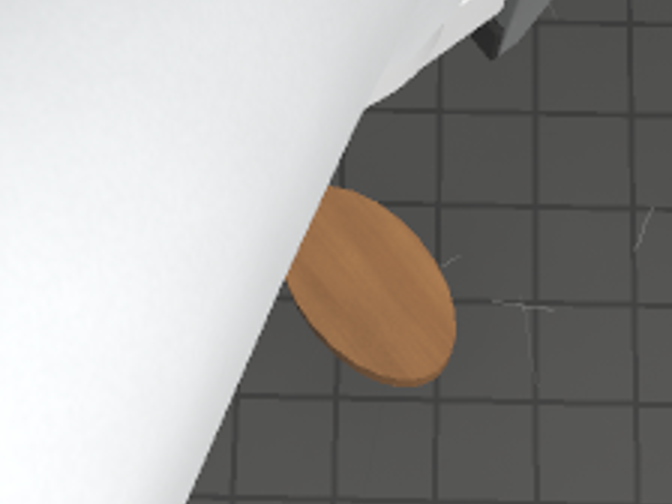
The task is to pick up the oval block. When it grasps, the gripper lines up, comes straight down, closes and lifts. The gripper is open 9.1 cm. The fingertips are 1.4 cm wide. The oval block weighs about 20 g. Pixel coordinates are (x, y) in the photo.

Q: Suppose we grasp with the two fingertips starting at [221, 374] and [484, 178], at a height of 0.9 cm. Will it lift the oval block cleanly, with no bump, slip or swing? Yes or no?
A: Yes
